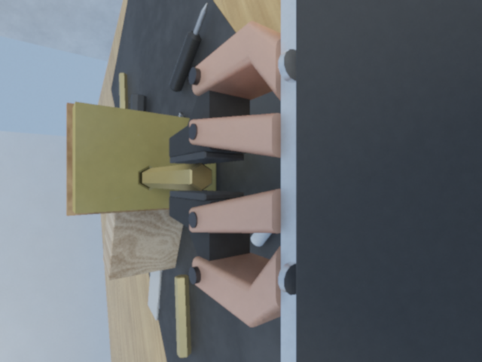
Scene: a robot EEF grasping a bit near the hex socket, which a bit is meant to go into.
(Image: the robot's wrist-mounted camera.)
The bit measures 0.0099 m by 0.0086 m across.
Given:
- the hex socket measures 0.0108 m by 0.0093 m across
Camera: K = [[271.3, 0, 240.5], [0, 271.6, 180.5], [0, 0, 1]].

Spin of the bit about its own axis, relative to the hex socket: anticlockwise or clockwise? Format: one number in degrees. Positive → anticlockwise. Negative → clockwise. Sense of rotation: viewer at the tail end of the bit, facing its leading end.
0
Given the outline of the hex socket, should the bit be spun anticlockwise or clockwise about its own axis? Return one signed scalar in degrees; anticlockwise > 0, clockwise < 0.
0
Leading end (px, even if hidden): (150, 178)
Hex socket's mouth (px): (149, 177)
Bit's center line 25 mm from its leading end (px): (169, 177)
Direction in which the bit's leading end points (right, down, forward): [-0.59, 0.00, 0.81]
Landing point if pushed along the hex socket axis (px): (149, 178)
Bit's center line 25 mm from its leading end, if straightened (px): (168, 177)
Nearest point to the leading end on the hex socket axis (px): (150, 177)
